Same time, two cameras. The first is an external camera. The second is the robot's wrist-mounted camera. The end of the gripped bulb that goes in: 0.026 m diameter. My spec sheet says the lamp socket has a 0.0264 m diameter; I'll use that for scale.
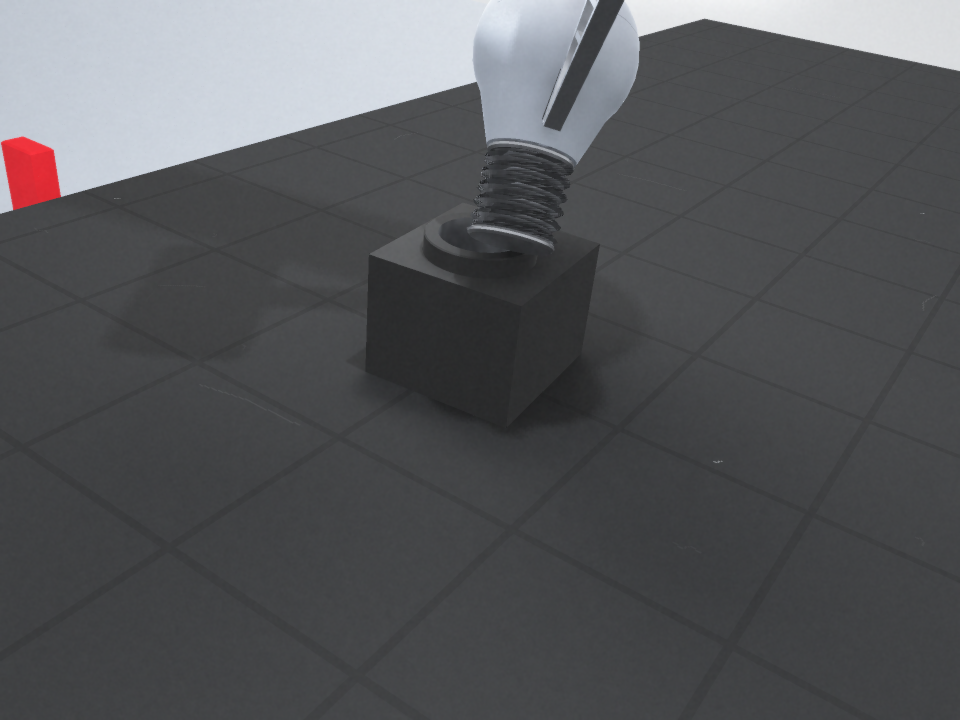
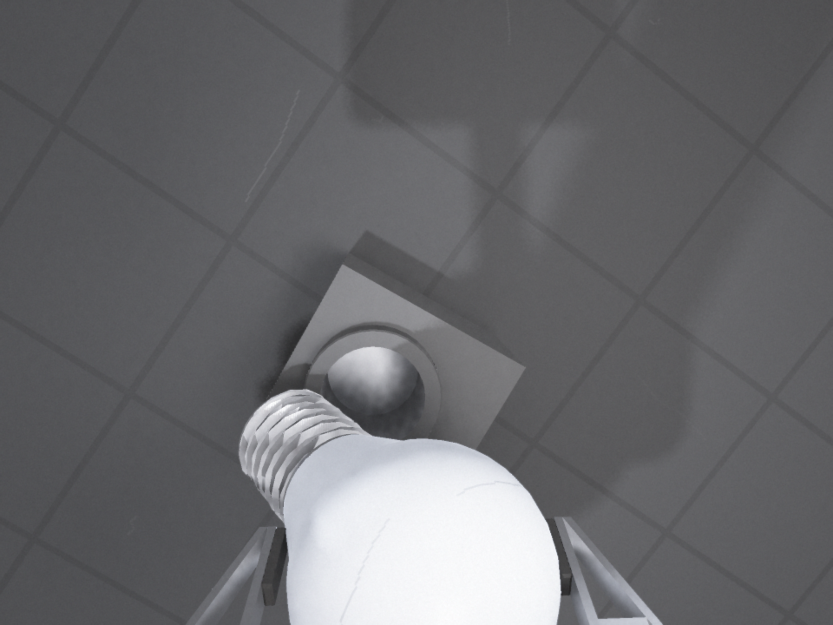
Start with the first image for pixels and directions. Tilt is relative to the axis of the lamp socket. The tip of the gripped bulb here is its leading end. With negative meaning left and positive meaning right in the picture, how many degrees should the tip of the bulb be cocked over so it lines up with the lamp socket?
7°
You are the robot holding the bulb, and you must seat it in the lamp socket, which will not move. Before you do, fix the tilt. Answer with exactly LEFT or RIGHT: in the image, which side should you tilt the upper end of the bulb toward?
LEFT
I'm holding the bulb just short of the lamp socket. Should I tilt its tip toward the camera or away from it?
Away from the camera.
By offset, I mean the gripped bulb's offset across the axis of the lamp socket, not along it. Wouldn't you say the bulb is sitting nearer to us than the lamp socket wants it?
Yes
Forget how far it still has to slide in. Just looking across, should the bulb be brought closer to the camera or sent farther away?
farther away
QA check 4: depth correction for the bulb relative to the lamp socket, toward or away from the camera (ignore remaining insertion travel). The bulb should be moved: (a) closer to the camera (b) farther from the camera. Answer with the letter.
b
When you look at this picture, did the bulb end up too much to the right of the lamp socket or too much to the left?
right
